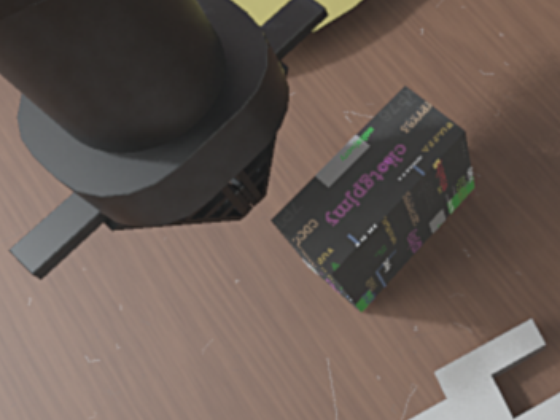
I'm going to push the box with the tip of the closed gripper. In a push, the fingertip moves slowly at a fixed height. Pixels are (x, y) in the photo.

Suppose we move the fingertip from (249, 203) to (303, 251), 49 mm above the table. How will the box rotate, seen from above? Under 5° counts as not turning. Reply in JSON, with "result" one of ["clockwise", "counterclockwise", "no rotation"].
{"result": "counterclockwise"}
